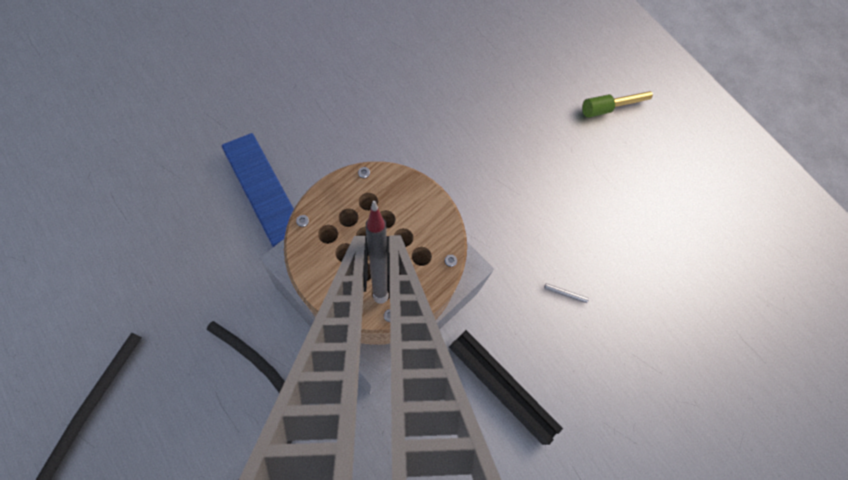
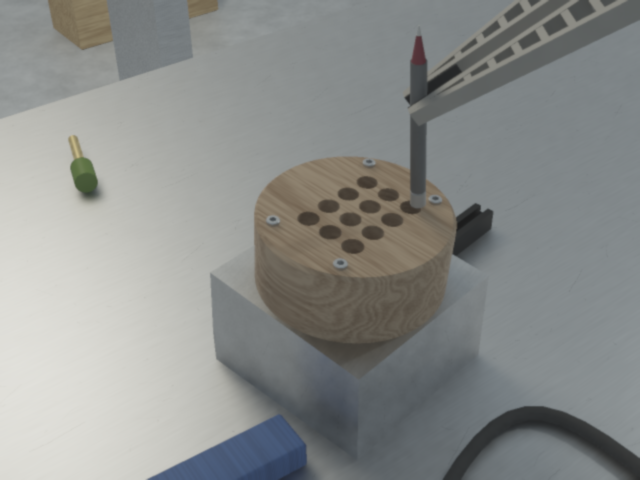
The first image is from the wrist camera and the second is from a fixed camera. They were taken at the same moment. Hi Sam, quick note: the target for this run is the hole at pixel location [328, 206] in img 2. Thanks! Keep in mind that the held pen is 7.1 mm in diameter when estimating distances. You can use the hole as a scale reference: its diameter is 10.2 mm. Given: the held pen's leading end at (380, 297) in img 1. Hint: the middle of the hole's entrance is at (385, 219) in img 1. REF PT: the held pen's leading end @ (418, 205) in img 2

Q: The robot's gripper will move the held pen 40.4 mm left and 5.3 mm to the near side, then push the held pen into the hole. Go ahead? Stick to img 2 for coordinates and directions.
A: Not yet. Swing the held pen's tail end 6° right, pivoting on its leading end. Then make that move, and push it straight in.
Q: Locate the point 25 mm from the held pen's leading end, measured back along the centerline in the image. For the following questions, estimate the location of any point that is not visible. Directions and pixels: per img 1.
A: (379, 277)
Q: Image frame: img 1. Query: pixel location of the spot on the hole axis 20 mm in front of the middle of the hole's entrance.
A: (385, 203)
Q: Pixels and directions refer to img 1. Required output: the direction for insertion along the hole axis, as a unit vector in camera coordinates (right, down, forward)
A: [-0.06, 0.32, 0.94]
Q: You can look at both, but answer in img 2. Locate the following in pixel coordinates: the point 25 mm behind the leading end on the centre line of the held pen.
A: (418, 160)
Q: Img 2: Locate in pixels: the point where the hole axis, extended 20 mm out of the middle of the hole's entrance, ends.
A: (330, 170)
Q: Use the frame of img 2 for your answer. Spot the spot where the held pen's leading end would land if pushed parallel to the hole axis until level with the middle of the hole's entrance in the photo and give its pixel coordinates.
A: (417, 207)
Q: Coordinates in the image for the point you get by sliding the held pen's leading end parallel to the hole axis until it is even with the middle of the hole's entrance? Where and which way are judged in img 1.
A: (380, 297)
